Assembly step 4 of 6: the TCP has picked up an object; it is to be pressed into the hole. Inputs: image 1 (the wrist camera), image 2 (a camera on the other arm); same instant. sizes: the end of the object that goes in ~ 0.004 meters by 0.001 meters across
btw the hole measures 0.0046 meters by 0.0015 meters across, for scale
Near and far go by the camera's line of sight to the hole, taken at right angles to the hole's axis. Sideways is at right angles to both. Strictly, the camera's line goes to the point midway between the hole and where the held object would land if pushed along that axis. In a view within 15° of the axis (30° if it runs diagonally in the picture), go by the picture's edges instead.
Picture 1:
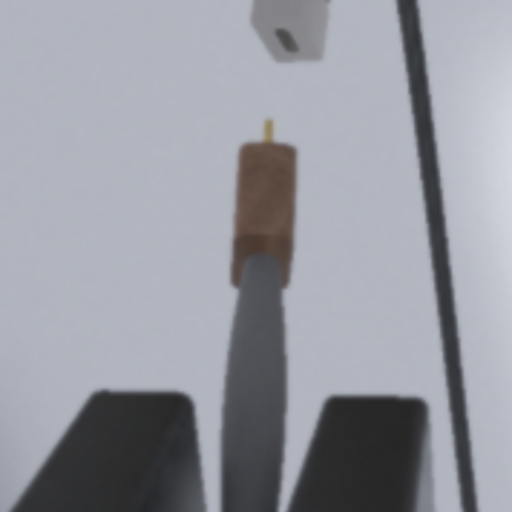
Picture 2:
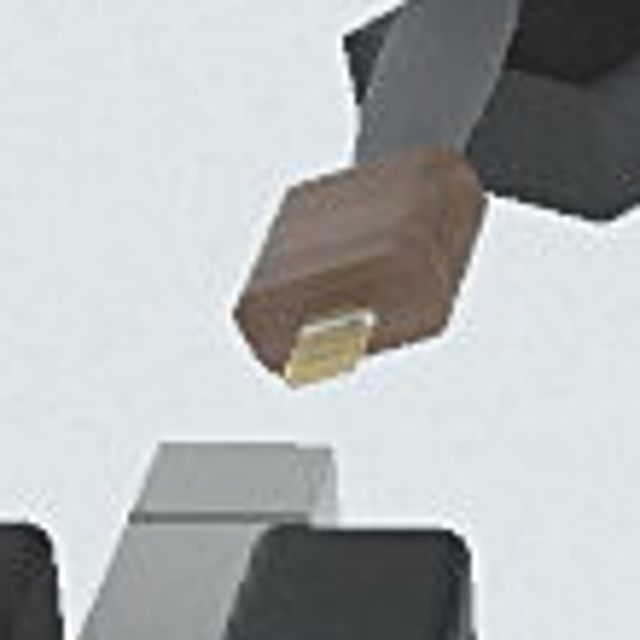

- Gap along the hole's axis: 10.8 mm

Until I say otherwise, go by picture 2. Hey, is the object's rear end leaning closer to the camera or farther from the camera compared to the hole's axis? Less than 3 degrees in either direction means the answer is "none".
Closer

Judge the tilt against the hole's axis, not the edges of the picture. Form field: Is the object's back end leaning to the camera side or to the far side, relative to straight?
The back end leans 7° to the camera side.
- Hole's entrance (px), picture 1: (287, 40)
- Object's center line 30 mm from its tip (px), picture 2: (443, 51)

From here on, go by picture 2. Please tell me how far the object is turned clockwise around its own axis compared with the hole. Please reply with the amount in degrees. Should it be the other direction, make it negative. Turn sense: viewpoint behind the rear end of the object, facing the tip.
22
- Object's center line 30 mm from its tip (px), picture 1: (254, 419)
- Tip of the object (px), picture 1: (268, 129)
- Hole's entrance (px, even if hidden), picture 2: (249, 490)
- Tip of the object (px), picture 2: (319, 373)

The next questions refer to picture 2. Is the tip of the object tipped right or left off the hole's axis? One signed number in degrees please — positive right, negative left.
-1

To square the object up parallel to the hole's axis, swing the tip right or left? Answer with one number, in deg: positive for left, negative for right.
-1
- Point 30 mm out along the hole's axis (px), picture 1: (246, 321)
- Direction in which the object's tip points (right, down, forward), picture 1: [-0.07, -0.84, 0.54]
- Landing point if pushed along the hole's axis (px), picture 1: (282, 34)
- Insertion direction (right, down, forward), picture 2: [-0.02, 0.41, -0.91]
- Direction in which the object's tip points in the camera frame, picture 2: [-0.08, 0.51, -0.86]

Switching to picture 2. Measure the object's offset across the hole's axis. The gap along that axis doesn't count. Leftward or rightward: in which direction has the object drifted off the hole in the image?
Rightward
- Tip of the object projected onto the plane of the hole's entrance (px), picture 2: (276, 492)

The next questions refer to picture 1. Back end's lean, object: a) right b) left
a

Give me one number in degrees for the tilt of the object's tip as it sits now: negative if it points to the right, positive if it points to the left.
+4°

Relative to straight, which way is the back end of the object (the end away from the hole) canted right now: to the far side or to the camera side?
Camera side

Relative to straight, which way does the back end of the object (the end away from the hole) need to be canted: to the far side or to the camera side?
Far side
